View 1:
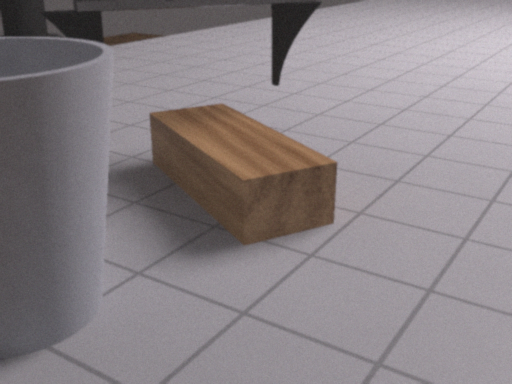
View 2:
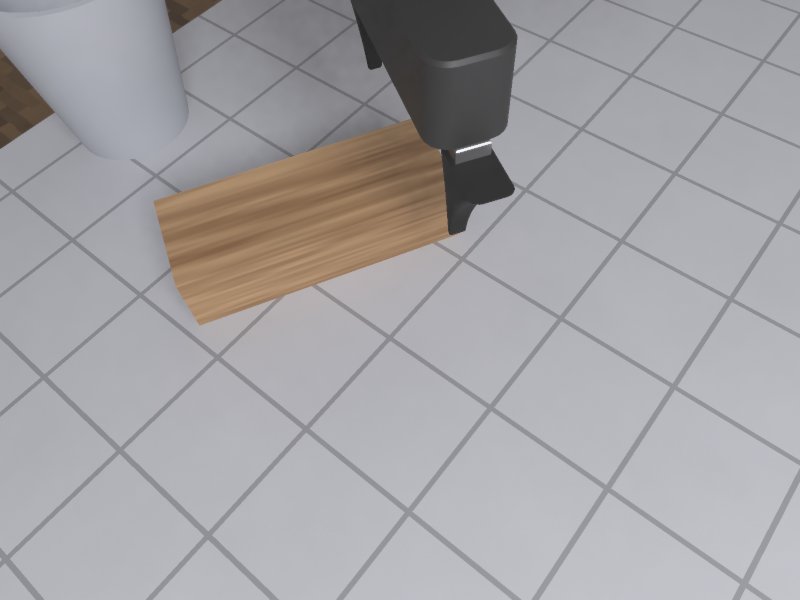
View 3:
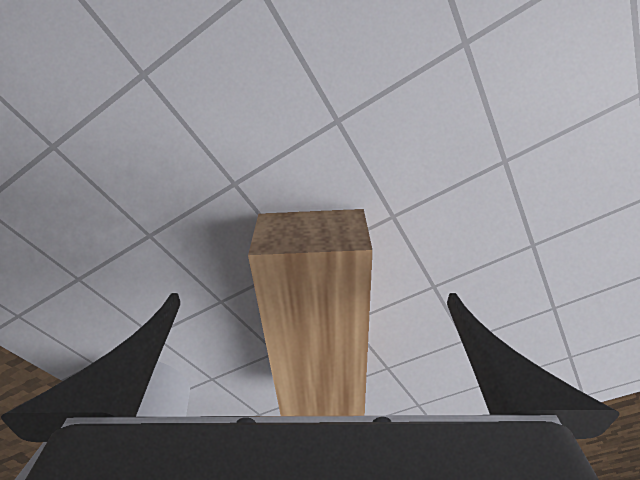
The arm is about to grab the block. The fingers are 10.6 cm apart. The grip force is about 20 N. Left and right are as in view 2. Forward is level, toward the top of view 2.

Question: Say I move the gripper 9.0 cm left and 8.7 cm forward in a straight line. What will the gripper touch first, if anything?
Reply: Nothing
